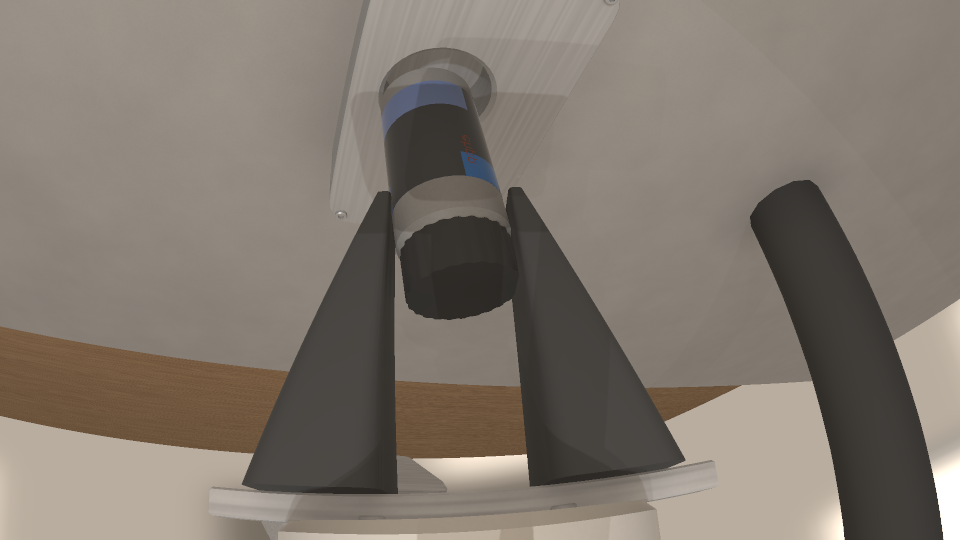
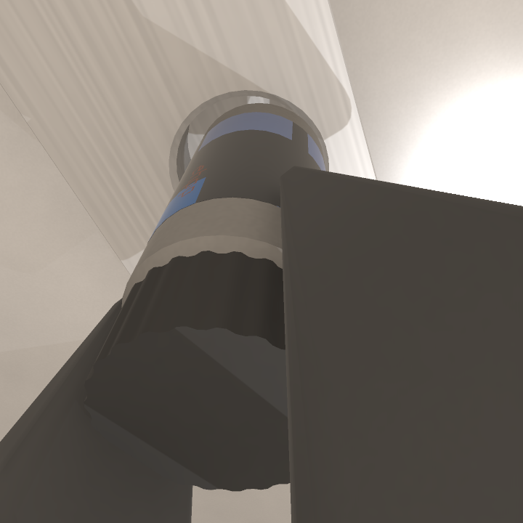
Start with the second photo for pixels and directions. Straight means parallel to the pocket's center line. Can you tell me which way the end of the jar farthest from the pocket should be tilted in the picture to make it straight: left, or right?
Right
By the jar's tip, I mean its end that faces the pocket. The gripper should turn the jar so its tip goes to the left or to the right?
So the tip goes to the left.
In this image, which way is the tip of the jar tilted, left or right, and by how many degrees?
Right, 3 degrees
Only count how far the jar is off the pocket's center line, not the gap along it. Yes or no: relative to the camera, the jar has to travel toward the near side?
No
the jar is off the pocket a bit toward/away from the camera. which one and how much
toward, 2.9 mm
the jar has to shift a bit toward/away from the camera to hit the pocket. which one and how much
away, 2.9 mm
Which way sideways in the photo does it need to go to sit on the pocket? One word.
left
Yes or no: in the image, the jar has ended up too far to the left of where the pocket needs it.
No
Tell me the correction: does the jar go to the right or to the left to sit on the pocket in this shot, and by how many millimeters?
To the left, 2.7 millimeters
